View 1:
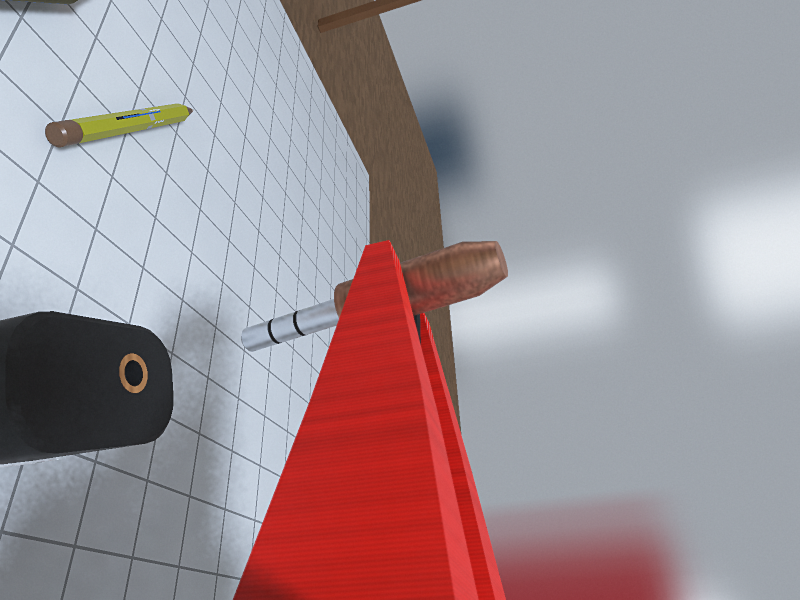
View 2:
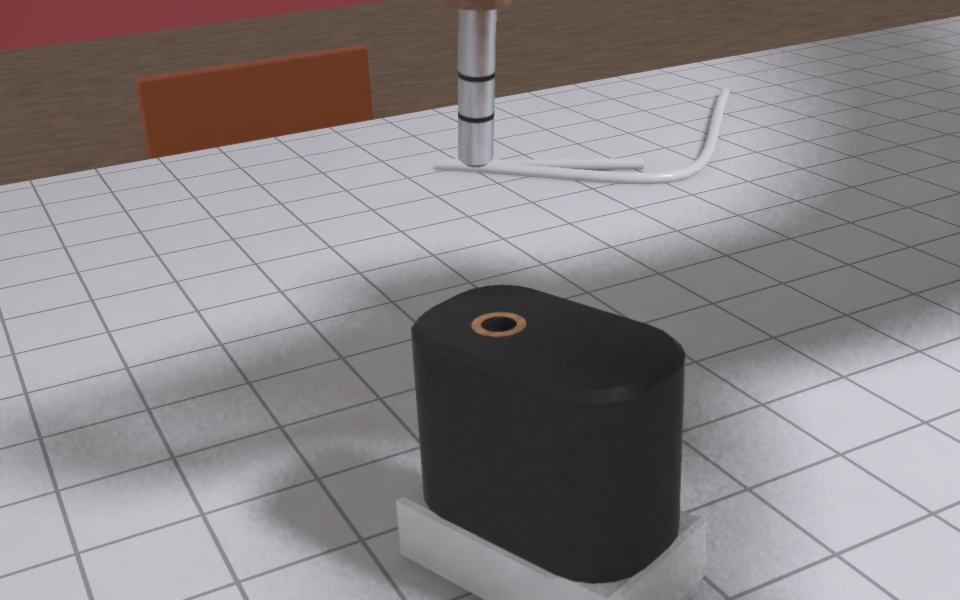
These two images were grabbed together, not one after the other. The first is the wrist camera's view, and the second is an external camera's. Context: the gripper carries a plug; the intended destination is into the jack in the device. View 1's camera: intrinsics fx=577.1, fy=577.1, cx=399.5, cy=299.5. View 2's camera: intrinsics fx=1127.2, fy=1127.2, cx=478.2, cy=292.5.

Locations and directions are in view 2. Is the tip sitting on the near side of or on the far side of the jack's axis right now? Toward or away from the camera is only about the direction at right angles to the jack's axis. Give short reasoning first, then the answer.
View 2: tip at (475, 162), jack at (498, 324)
View 1: tip at (246, 340), jack at (133, 373)
Let g be the gap along the axis, d the offset away from view 2's camera, and s the offset to the right in view 2
s ≈ -3.0 mm
In view 2 it looks 29.3 mm out along the axis: 0.9 g + 0.44 d = 29.3
In view 1 it looks -2.9 mm across the axis (down is positive): 0.84 d + 0.53 s = -2.9
Solving: g = 33.3 mm, d = -1.6 mm
=> Near side
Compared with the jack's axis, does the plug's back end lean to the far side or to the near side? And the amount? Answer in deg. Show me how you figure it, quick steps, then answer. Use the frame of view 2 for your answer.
If it were straight, the plug would be seen about 72° from end-on
It's seen about 64° from end-on
Its back end leans 72 - 64 = 8° to the near side, so its tip points to the far side
=> Near side, 8°
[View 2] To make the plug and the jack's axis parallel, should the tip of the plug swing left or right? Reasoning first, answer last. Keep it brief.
Tip at (475, 162)
20 mm back along its center line: (476, 55)
If it were straight, that would be at (470, 50)
The difference has a component of 6.5 px right
At about 5.84 px/mm, that's 6.5 / 5.84 = 1.1 mm
Its back end leans asin(1.1 / 20) = 3° that way, so its tip points left
=> Right
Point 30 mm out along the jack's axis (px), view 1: (233, 354)
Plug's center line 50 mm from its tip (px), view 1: (424, 283)
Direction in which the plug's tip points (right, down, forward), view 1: [-0.89, 0.28, 0.35]
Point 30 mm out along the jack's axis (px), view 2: (492, 176)
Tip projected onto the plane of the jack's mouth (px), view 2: (483, 328)
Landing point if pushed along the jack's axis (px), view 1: (136, 361)
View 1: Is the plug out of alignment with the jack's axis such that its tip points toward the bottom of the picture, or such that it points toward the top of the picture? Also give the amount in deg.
Down, 6°
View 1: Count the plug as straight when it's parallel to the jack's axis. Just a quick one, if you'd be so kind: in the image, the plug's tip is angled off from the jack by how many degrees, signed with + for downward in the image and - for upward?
+6°
